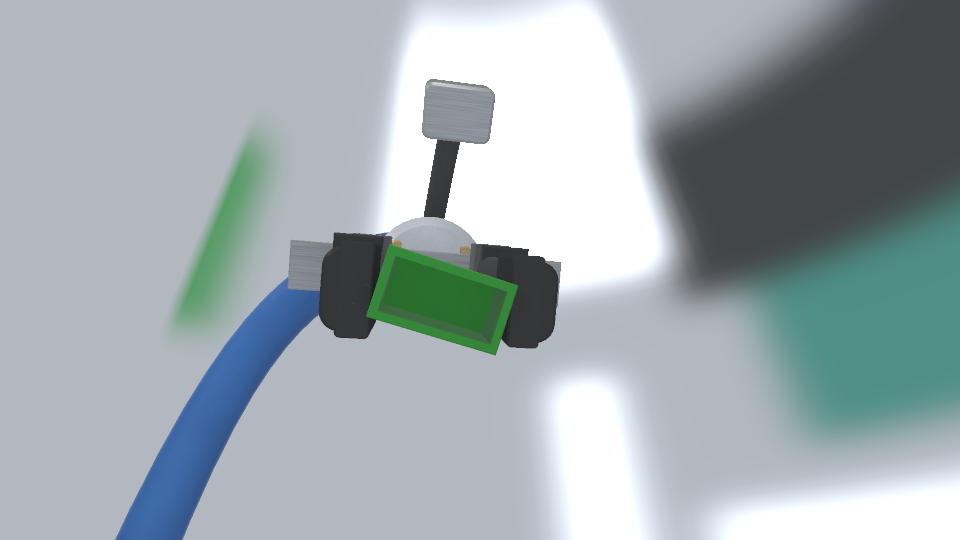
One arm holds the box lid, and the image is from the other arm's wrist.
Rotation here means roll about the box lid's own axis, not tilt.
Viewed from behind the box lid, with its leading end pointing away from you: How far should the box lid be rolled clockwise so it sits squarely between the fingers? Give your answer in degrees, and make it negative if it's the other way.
13
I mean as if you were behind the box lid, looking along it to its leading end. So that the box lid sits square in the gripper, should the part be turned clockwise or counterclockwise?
clockwise
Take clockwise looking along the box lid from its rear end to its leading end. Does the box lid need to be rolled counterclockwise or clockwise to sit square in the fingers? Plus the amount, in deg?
clockwise, 13°
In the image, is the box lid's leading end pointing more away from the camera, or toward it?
toward
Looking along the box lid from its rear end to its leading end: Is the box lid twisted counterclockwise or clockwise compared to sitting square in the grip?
counterclockwise
